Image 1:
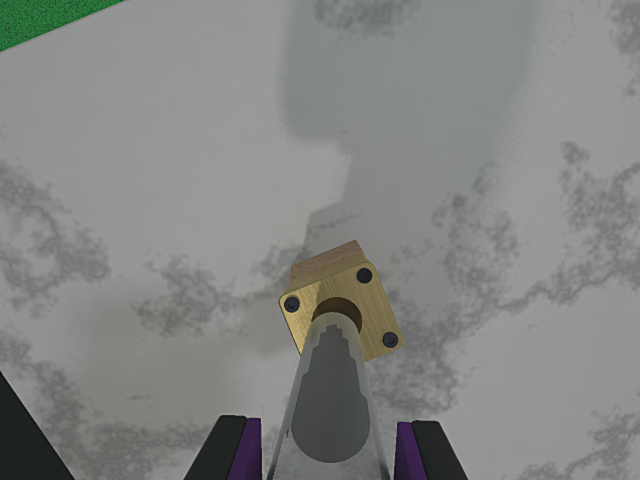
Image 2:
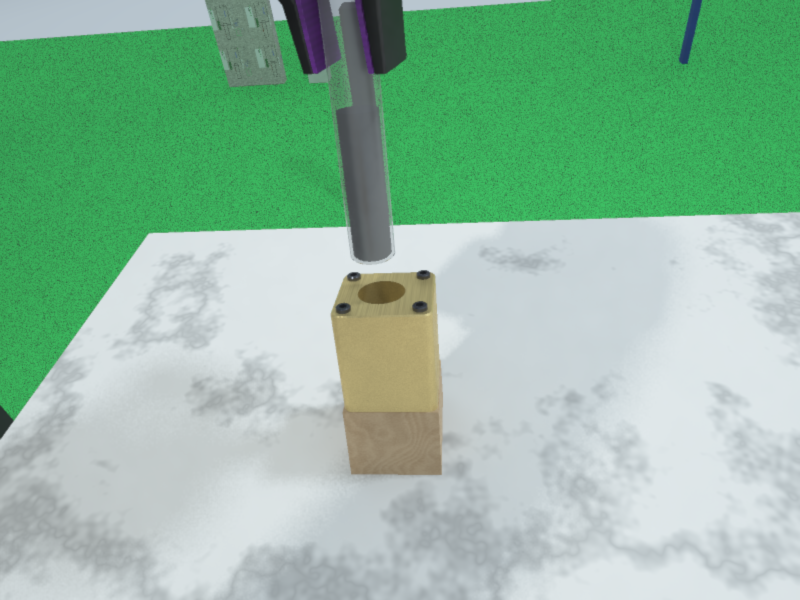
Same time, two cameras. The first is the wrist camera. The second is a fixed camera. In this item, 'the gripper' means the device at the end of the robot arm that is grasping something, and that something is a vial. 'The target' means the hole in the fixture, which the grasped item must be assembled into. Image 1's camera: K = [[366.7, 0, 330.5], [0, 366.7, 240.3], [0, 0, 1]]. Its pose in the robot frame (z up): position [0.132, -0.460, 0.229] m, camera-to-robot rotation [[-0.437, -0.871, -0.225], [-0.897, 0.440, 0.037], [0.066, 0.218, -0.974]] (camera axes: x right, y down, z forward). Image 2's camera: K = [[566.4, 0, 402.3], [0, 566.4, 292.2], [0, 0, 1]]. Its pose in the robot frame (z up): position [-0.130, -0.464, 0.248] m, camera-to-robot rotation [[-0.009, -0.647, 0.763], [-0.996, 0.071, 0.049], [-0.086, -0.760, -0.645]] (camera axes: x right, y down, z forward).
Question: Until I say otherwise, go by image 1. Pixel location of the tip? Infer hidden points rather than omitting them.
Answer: (332, 337)
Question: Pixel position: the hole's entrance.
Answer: (336, 322)
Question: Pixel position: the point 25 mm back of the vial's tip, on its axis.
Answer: (332, 360)
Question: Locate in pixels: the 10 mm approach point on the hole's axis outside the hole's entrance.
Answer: (337, 328)
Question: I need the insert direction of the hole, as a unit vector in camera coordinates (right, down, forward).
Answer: [0.01, -0.03, 1.00]
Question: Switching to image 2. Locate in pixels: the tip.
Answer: (373, 256)
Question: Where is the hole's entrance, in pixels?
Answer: (381, 292)
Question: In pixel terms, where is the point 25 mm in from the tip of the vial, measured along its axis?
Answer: (367, 201)
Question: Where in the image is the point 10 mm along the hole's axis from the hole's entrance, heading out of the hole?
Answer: (379, 272)
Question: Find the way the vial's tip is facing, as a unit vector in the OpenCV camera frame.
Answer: [0.07, 0.88, 0.47]
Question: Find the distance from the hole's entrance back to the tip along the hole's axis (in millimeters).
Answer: 18
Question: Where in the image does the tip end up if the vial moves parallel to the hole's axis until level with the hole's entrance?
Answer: (377, 292)
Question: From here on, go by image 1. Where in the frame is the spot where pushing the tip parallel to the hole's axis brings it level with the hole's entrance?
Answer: (332, 324)
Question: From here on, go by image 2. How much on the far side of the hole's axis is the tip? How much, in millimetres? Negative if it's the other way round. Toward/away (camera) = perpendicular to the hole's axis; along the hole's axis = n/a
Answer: 0
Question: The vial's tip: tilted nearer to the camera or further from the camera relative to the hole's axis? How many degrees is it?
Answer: 0°
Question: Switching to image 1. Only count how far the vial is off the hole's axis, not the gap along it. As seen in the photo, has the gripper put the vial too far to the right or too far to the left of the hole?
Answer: It has put it too far to the left.
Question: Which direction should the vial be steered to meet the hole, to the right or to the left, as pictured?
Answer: It should be steered to the right.
